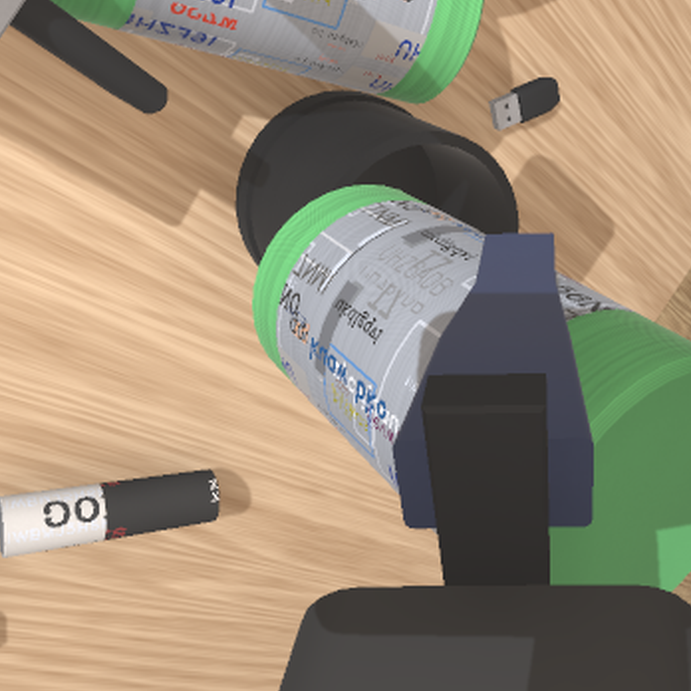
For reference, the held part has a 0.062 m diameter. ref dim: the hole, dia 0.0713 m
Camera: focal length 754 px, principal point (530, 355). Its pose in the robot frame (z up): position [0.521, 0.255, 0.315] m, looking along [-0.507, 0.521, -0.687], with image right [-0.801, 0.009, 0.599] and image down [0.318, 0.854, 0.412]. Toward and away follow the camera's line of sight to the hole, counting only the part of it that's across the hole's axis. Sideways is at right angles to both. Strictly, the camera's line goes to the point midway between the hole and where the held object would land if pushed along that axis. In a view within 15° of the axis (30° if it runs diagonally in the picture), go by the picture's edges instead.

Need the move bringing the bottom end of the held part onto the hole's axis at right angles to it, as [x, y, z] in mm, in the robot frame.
[-34.8, 5.4, 0.0]

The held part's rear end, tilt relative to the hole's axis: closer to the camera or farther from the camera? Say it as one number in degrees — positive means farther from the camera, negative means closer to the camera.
2

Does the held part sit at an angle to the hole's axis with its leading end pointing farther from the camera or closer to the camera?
Closer

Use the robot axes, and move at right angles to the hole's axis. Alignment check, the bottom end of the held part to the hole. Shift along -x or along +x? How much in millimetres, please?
-x, 34.8 mm

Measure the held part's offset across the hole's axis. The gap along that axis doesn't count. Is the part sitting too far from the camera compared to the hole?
No

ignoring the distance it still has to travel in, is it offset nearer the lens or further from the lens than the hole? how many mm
nearer the lens, 27.8 mm

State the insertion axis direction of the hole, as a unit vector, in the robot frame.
[0.00, 0.00, -1.00]

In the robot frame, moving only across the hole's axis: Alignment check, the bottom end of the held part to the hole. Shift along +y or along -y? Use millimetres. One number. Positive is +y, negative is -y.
5.4
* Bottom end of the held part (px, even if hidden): (356, 289)
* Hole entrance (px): (423, 251)
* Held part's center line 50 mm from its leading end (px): (453, 361)
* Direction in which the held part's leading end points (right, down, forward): [-0.62, -0.41, 0.67]
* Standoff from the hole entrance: 23.1 mm
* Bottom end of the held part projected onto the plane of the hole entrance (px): (323, 263)
